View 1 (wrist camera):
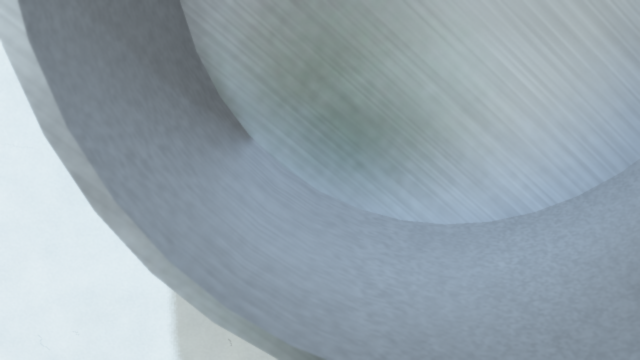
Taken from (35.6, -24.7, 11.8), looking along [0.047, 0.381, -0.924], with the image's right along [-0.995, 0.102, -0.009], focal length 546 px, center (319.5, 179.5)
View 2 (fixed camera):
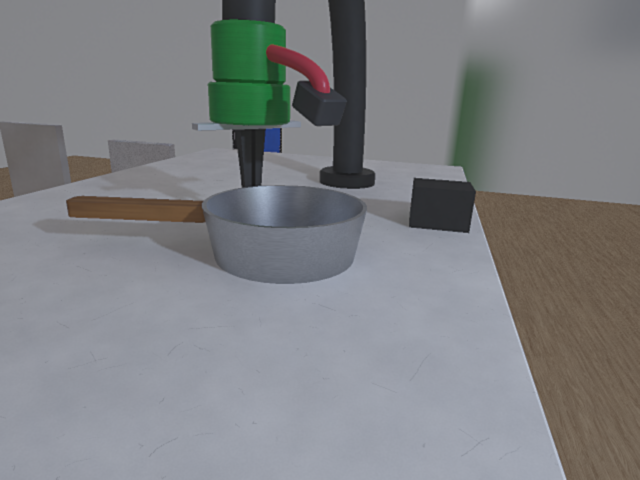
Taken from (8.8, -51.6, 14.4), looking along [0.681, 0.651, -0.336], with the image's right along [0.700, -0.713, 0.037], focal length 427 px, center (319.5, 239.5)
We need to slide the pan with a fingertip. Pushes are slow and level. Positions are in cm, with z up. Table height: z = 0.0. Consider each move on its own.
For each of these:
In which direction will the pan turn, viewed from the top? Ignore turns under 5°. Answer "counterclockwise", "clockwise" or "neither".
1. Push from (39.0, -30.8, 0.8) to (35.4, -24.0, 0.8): counterclockwise
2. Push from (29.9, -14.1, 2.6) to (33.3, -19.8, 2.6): clockwise
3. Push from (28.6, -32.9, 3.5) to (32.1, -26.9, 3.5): counterclockwise
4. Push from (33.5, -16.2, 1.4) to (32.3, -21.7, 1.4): neither
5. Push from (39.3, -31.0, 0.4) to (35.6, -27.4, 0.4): neither
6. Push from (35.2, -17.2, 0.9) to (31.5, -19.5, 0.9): counterclockwise
